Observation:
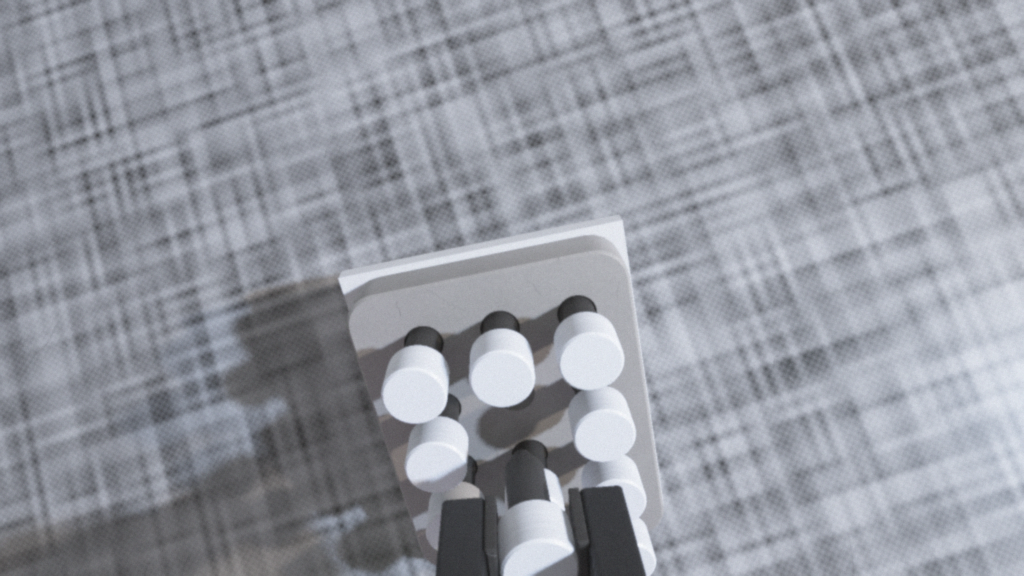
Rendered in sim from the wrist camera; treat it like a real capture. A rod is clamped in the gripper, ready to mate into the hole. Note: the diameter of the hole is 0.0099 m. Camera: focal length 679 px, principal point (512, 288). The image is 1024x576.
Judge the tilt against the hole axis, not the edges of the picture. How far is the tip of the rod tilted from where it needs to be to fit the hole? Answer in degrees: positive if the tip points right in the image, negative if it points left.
-3°
